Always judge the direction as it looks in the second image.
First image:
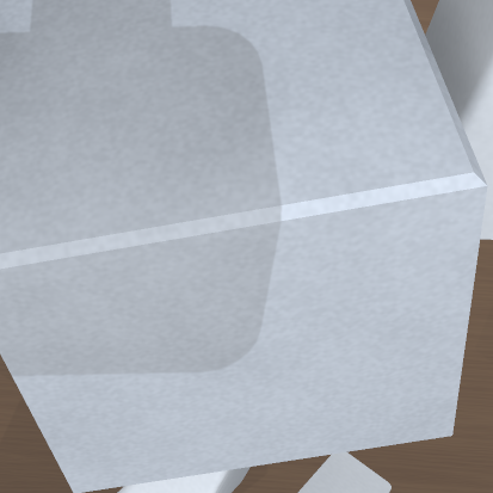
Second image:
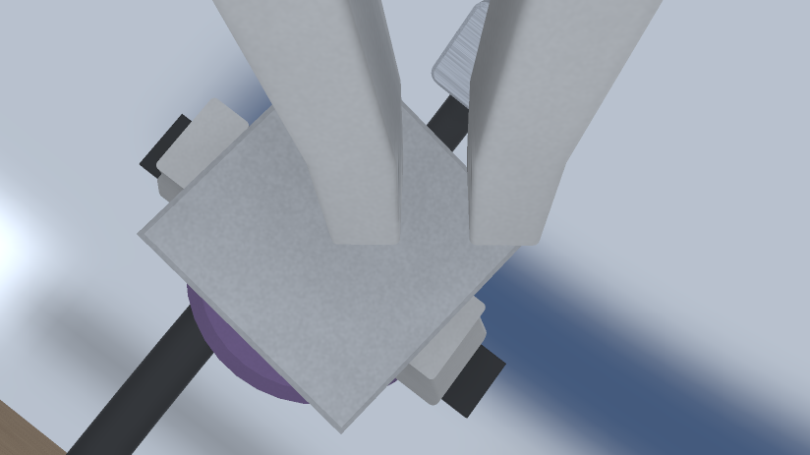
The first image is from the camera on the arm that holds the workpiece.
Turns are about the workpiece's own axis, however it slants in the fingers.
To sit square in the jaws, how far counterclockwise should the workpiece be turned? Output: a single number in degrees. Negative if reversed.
7
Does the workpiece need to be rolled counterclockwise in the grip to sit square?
yes
